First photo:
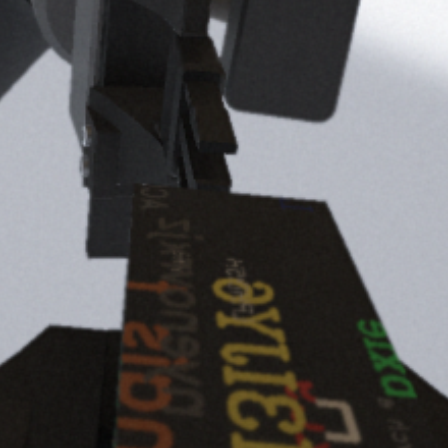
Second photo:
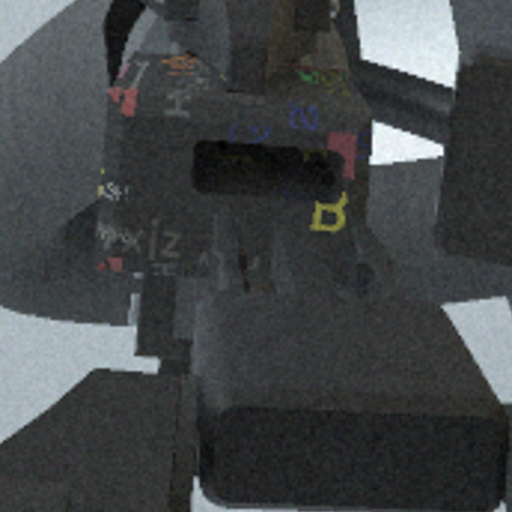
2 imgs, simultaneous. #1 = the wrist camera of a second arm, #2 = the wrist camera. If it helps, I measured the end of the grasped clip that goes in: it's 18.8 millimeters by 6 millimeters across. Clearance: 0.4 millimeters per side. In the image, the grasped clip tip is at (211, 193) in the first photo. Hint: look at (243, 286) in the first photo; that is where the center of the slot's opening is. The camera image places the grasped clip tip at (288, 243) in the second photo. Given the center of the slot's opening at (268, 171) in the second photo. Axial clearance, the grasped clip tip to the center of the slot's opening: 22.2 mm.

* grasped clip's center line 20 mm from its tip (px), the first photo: (198, 135)
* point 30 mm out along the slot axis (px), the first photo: (224, 183)
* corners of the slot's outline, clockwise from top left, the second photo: (194, 138), (345, 151), (341, 204), (190, 191)
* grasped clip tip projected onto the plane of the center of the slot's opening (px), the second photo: (279, 193)
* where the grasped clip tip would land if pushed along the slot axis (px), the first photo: (224, 271)

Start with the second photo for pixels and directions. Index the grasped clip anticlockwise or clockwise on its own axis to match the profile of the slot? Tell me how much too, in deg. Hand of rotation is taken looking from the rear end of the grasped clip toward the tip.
1° clockwise

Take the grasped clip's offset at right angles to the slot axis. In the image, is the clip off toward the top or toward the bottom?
Bottom

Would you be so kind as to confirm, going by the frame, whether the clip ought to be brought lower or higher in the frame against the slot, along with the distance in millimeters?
Higher, 2.8 mm

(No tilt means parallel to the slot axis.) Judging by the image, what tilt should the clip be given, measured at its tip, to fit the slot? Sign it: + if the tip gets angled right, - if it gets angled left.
3°

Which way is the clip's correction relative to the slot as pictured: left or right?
Left

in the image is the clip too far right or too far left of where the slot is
too far right

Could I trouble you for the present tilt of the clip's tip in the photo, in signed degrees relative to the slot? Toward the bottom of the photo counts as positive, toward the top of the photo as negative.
-4°
